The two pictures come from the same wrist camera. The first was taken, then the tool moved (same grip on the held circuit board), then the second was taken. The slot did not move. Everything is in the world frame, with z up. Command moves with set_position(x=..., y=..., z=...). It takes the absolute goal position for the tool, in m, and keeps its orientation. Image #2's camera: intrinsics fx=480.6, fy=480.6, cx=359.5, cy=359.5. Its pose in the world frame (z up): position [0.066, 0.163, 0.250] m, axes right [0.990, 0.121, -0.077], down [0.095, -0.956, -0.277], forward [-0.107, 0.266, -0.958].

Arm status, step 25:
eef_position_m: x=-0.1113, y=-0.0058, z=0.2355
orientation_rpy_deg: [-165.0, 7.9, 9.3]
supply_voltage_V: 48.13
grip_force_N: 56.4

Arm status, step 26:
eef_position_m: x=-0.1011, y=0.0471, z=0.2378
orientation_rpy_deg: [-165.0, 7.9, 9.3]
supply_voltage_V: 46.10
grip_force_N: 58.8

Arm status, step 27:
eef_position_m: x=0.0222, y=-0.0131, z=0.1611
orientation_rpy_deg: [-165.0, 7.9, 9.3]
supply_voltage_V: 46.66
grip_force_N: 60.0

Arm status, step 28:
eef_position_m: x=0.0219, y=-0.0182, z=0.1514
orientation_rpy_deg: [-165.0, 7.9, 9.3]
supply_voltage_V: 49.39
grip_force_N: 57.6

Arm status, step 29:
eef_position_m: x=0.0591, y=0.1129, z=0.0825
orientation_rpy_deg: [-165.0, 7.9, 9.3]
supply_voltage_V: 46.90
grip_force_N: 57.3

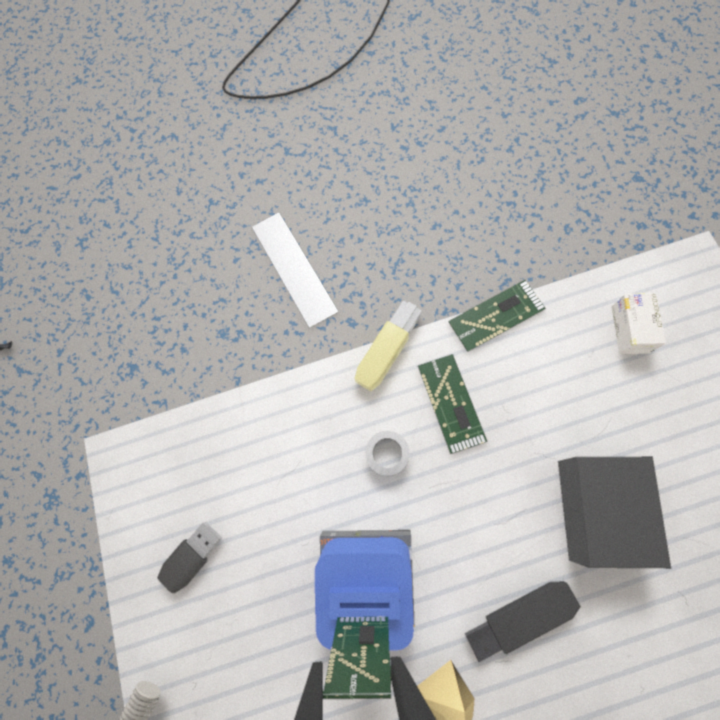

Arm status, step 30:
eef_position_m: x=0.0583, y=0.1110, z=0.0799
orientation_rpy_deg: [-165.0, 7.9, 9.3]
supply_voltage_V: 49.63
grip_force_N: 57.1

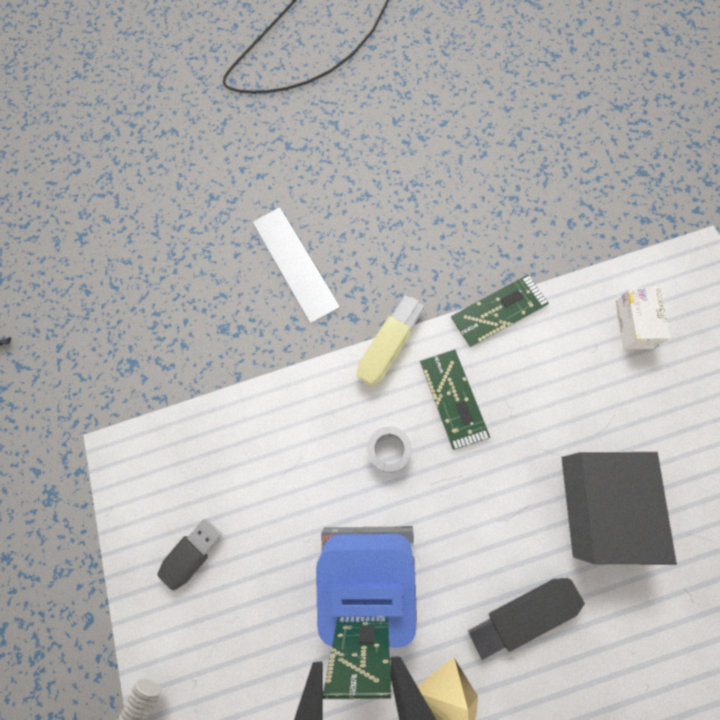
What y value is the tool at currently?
0.1110
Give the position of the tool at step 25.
x=-0.1113, y=-0.0058, z=0.2355
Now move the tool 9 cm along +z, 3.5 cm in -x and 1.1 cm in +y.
set_position(x=0.0233, y=0.1220, z=0.1699)
